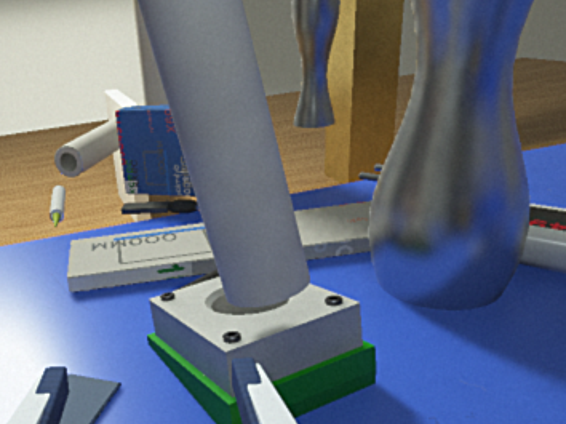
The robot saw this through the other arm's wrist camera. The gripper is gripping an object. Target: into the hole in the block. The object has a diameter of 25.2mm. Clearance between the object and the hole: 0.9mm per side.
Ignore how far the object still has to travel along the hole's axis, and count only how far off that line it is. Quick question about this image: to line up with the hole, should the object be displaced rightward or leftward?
It should be displaced leftward.

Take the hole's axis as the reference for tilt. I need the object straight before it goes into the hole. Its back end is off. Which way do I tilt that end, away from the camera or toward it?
Away from the camera.

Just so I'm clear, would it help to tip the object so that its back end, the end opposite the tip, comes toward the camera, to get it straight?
No

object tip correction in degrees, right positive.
-8

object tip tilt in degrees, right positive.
8

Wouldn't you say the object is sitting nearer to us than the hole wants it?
Yes
